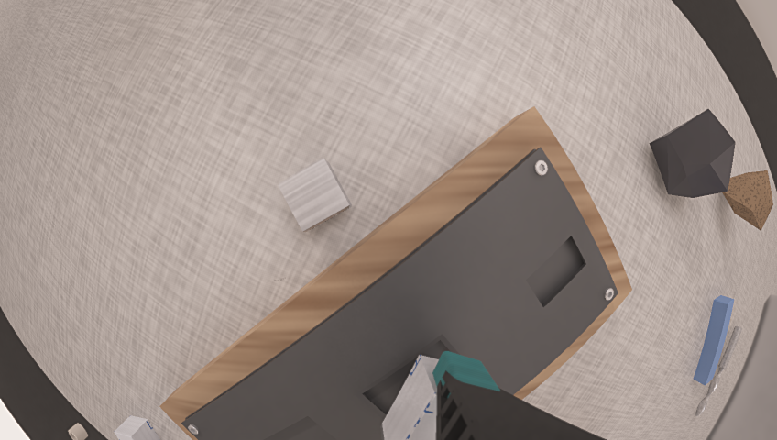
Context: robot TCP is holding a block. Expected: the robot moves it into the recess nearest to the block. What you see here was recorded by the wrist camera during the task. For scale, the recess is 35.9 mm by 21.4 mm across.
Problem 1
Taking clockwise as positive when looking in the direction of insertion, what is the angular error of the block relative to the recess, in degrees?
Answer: -29°

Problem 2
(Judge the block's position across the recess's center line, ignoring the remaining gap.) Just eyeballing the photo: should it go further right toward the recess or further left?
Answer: It should go further left.

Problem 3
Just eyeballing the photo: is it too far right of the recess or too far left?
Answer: It's too far right.

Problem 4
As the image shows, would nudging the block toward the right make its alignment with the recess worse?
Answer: Yes

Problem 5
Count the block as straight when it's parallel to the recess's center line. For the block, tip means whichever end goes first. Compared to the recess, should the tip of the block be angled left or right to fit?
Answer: Right.

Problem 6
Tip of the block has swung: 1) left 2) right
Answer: 1

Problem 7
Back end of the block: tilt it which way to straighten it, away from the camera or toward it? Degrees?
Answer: Toward the camera, 2°

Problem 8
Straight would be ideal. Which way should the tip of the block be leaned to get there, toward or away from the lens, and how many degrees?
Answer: Away from the lens, 2°

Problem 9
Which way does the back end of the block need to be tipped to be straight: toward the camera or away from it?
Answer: The back end needs to be tipped toward the camera.
